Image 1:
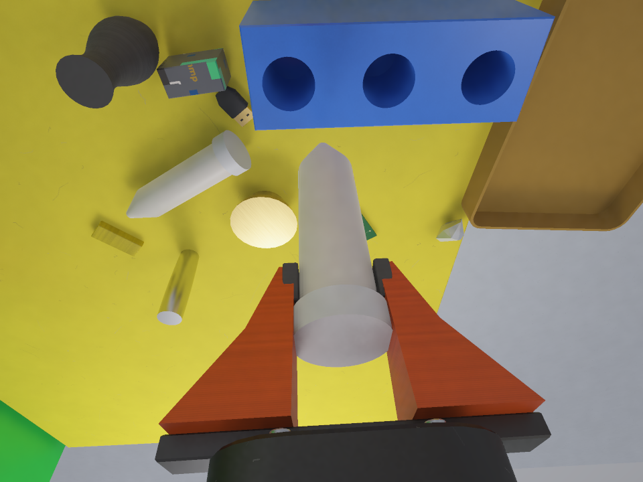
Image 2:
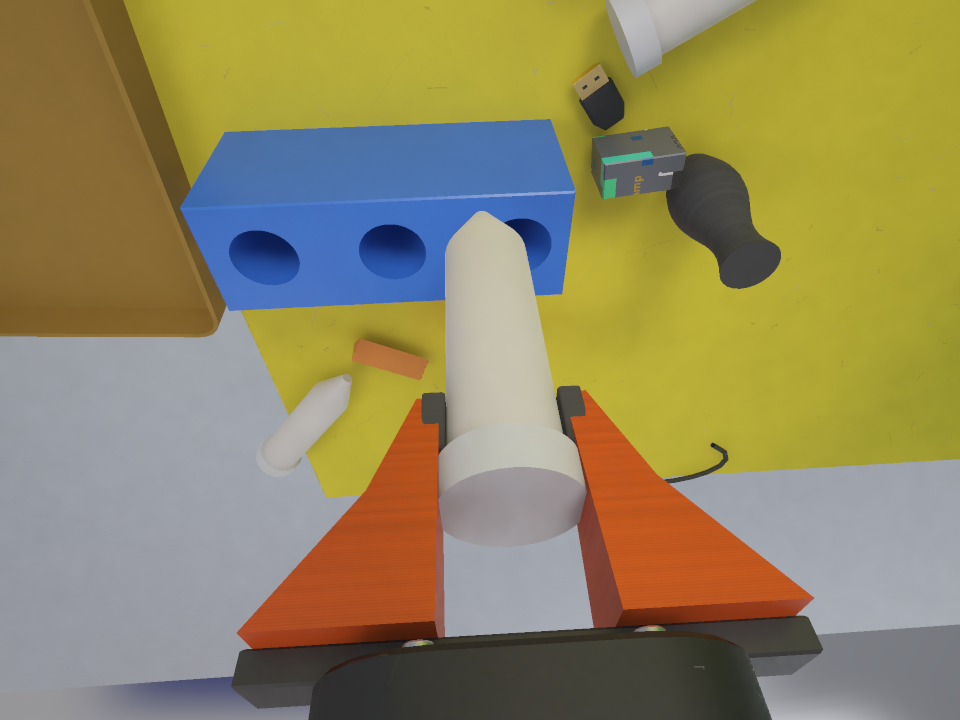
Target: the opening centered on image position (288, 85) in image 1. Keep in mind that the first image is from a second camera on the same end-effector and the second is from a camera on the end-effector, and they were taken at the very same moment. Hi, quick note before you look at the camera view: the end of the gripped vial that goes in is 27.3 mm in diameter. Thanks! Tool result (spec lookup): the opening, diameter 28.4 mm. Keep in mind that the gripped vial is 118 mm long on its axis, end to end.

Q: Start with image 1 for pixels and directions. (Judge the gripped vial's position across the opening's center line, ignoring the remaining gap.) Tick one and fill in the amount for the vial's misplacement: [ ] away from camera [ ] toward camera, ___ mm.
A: Away from camera, 26.7 mm
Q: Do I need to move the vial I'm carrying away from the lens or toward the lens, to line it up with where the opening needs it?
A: I need to move it toward the lens.
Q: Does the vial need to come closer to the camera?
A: Yes.
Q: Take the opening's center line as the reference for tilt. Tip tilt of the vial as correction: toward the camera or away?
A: As correction, the tip should be tilted 2.3° away from the camera.
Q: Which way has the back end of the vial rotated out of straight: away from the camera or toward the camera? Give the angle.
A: Away from the camera, 2.3°
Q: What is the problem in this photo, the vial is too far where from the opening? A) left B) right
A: B
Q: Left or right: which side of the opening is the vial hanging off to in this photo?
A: right
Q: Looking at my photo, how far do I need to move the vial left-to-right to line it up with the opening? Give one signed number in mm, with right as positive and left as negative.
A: -17.6 mm
